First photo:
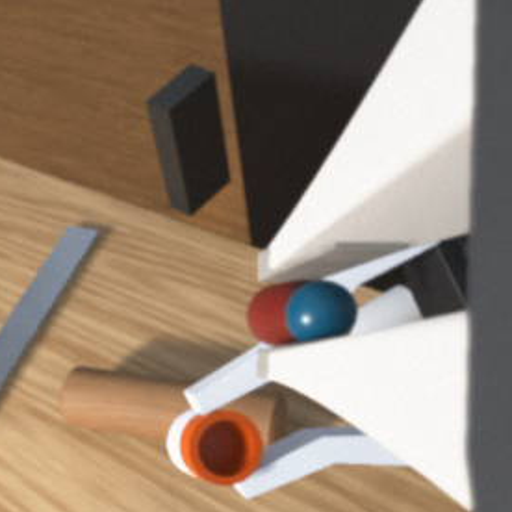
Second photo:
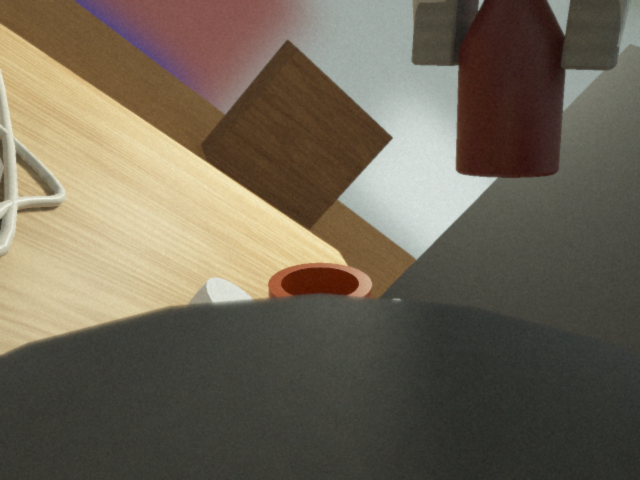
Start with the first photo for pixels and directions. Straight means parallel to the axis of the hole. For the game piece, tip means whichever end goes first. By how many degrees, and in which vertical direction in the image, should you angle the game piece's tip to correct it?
5° down
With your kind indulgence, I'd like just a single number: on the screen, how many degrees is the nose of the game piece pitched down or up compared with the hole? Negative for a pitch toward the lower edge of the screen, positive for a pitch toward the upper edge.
+5°
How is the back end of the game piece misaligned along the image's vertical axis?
Tilted down
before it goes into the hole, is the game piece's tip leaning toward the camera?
no
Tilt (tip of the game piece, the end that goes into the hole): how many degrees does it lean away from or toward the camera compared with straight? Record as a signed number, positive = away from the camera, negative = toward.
6°
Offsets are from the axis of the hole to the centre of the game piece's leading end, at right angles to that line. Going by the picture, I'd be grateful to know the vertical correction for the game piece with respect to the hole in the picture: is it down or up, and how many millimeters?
Down, 34.6 mm
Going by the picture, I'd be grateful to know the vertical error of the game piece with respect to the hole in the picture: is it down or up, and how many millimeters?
Up, 34.6 mm
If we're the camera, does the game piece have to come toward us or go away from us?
toward us
